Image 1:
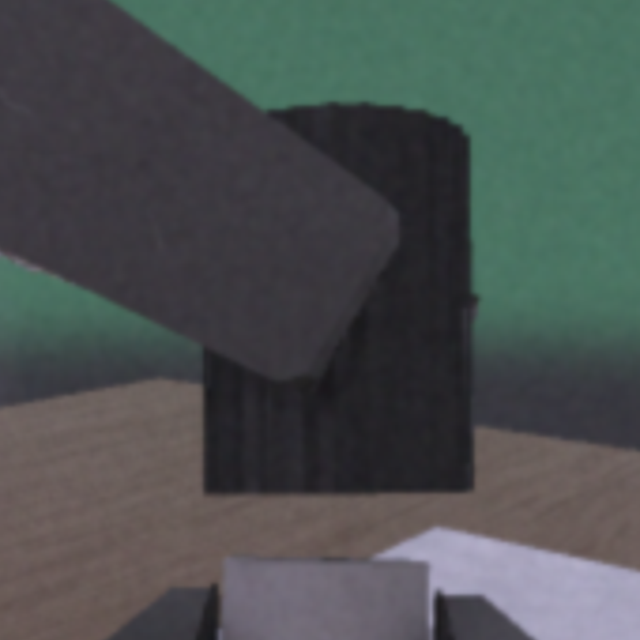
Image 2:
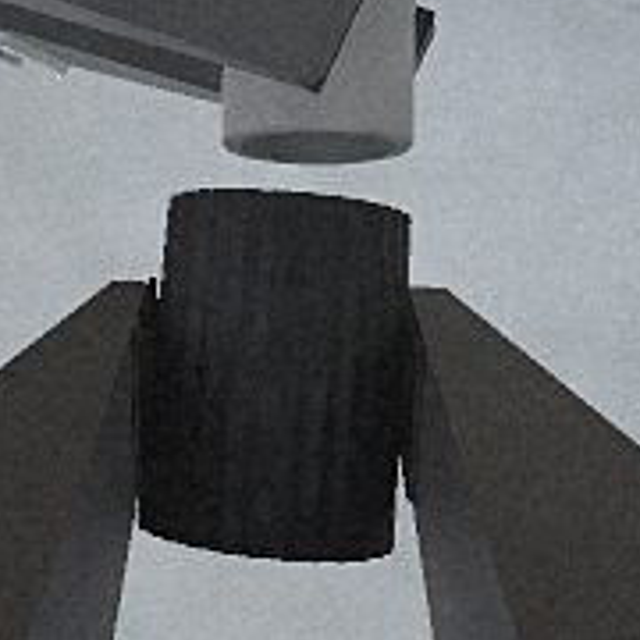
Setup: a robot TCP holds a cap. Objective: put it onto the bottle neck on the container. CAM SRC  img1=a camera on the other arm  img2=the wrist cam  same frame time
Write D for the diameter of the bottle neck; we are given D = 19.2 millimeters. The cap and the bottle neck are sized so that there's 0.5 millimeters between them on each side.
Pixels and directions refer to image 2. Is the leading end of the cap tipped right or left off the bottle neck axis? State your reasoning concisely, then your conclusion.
Leading end at (289, 210)
30 mm back along its center line: (265, 521)
If it were straight, that would be at (286, 522)
The difference has a component of 21.1 px left
At about 10.51 px/mm, that's 21.1 / 10.51 = 2.0 mm
Its rear end leans asin(2.0 / 30) = 4° that way, so its leading end points right
So: right

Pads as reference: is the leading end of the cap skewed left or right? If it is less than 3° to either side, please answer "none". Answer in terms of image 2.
right

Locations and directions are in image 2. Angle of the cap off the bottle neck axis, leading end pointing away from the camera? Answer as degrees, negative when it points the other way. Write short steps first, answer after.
Leading end at (289, 210)
30 mm back along its center line: (265, 521)
If it were straight, that would be at (286, 522)
The difference has a component of 0.5 px towards the camera
At about 1.79 px/mm, that's 0.5 / 1.79 = 0.3 mm
Its rear end leans asin(0.3 / 30) = 1° that way, so its leading end points away from the camera
So: 1

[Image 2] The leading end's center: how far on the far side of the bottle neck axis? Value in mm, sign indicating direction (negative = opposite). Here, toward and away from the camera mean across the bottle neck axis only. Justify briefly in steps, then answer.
Image 2: leading end at (289, 210), bottle neck at (317, 148)
Image 1: leading end at (338, 492), bottle neck at (326, 558)
Let g be the gap along the axis, d the offset away from image 2's camera, and s the offset to the right in image 2
s ≈ -2.8 mm
In image 2 it looks 6.3 mm out along the axis: 0.98 g + 0.2 d = 6.3
In image 1 it looks 0.9 mm across the axis (right is positive): 0.95 d + 0.31 s = 0.9
Solving: g = 6.0 mm, d = 1.9 mm
So: 1.9
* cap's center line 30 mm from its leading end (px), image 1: (334, 162)
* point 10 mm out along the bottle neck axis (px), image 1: (328, 451)
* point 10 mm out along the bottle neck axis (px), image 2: (316, 248)
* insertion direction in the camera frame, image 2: [0.02, -0.98, 0.18]
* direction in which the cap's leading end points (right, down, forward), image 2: [0.09, -0.98, 0.19]
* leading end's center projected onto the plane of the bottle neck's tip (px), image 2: (289, 151)
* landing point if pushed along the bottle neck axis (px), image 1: (337, 559)
